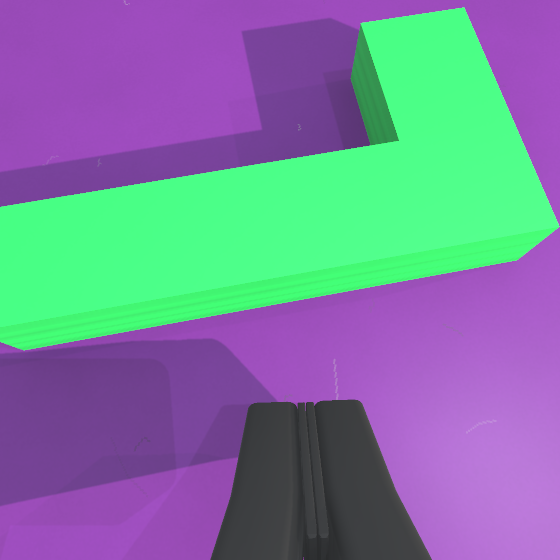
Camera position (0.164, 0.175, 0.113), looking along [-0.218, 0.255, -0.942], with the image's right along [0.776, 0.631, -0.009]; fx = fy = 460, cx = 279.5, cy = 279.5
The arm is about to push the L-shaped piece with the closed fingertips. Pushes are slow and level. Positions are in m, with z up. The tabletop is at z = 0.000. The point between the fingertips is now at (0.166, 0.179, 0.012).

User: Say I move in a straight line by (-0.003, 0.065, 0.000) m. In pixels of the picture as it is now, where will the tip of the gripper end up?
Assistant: (458, 210)

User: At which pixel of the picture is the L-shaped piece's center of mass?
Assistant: (305, 202)

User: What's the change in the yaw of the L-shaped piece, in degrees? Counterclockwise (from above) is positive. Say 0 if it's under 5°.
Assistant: 14

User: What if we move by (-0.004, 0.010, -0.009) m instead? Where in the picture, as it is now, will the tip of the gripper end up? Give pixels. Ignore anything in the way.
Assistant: (316, 389)
